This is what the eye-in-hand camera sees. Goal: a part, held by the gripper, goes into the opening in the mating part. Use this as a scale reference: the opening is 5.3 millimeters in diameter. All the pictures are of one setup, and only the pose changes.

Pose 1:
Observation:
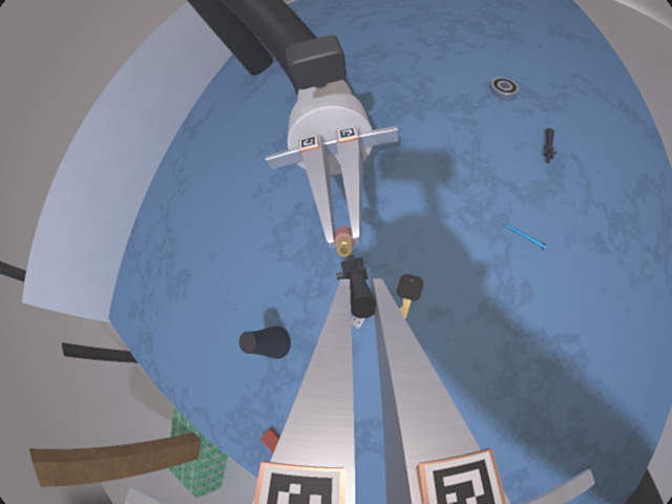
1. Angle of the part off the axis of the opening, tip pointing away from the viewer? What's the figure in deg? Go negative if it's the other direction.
4

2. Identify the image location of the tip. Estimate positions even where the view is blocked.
x=350, y=257

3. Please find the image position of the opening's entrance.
x=344, y=250

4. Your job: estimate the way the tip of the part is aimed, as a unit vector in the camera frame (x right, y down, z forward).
[-0.07, -0.42, 0.91]

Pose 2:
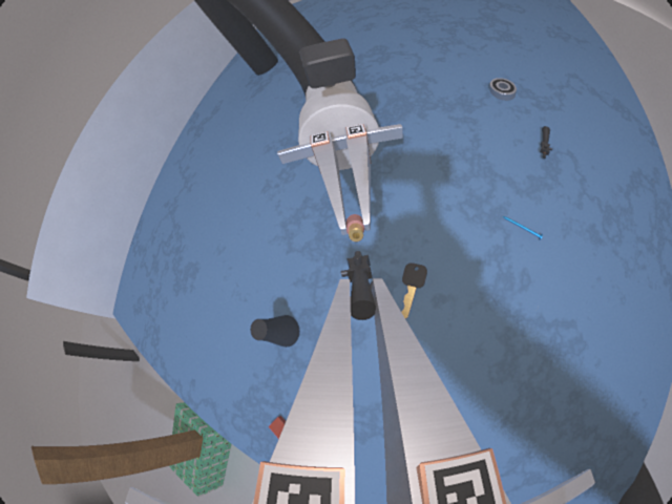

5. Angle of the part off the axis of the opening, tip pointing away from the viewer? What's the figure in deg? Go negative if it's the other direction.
0

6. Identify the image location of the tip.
x=357, y=254

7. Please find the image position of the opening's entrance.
x=356, y=235

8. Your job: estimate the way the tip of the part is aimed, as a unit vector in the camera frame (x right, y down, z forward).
[0.03, -0.49, 0.87]

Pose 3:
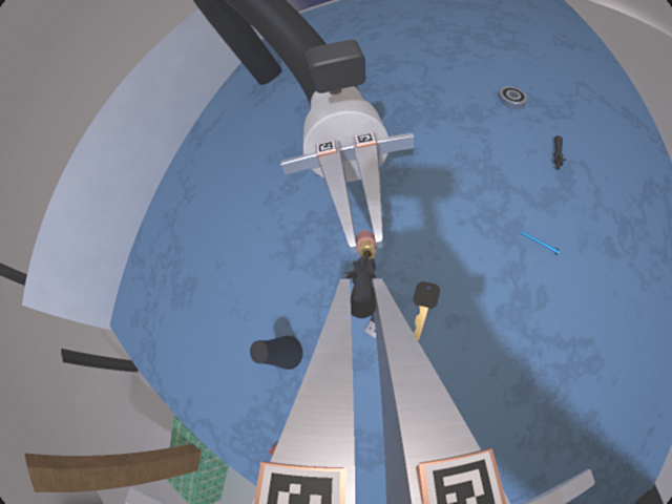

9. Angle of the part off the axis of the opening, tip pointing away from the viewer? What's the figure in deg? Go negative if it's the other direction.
3

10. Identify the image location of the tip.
x=364, y=258

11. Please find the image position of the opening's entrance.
x=367, y=254

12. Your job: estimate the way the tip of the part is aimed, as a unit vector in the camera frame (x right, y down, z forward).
[0.12, -0.41, 0.91]
